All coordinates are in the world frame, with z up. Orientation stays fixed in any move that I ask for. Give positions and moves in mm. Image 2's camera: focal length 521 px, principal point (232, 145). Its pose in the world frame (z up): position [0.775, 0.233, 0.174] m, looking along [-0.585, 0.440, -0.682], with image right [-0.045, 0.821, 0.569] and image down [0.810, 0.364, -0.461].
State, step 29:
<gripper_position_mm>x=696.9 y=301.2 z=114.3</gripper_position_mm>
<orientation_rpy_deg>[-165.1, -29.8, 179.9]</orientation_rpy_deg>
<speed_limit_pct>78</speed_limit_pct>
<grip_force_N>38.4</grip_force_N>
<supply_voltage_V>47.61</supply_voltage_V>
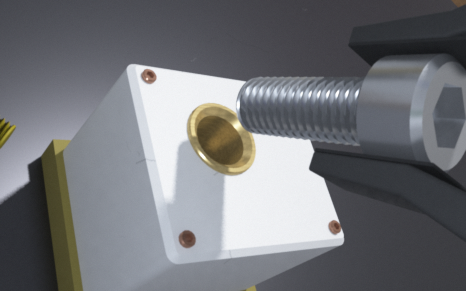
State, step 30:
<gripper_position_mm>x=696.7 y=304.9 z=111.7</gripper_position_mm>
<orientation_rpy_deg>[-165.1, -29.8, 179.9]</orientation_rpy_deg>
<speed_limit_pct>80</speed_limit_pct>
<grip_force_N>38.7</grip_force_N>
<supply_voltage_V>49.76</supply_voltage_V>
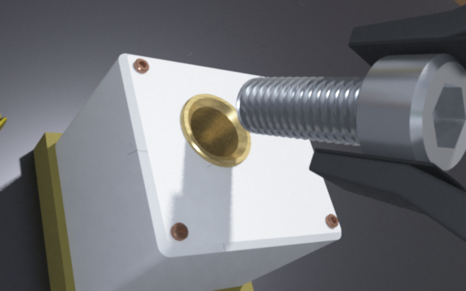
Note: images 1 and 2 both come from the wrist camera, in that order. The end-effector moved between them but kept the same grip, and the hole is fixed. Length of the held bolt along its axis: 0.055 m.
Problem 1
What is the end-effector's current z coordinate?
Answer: 111.7
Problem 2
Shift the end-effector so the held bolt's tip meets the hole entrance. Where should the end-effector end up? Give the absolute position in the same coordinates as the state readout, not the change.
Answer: x=696.7 y=302.5 z=97.0
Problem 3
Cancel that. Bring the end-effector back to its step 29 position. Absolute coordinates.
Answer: x=696.9 y=301.2 z=114.3
